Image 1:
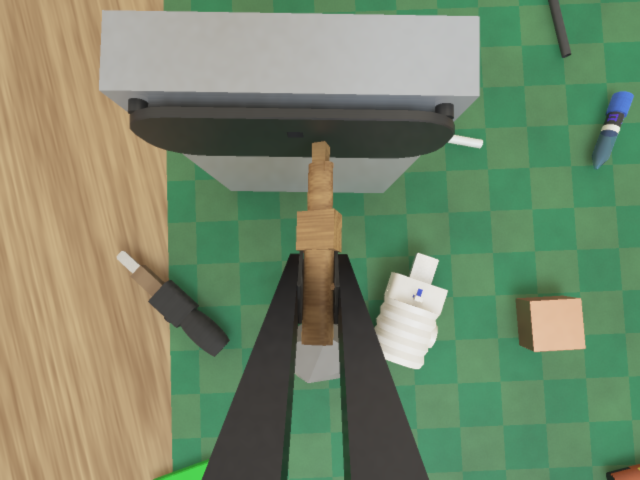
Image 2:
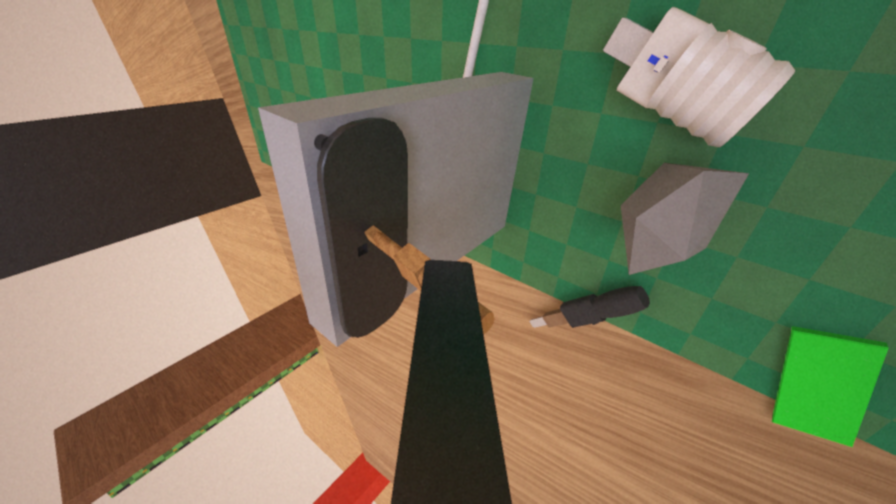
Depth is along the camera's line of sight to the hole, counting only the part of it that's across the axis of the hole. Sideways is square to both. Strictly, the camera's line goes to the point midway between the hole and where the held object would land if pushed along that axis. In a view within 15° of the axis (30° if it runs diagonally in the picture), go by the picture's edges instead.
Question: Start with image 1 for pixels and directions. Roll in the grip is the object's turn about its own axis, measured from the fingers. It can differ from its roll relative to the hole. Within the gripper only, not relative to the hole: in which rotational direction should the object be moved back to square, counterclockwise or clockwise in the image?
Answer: Clockwise
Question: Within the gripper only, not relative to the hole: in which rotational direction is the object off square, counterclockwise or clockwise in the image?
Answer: Counterclockwise
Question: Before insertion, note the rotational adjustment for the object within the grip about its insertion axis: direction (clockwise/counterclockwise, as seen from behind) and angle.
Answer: Clockwise, 21°
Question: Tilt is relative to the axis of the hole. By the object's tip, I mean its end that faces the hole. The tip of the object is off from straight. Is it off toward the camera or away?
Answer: away
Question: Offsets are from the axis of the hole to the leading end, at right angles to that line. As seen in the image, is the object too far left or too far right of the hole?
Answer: Too far right
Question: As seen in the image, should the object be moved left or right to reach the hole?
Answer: Left
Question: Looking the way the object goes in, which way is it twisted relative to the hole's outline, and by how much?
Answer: Counterclockwise, 21°
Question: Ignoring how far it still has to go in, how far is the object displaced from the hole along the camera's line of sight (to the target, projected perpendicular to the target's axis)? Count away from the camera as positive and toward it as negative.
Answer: +3 mm
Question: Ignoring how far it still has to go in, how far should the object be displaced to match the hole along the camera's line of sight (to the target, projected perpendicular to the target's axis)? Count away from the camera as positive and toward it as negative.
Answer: -3 mm
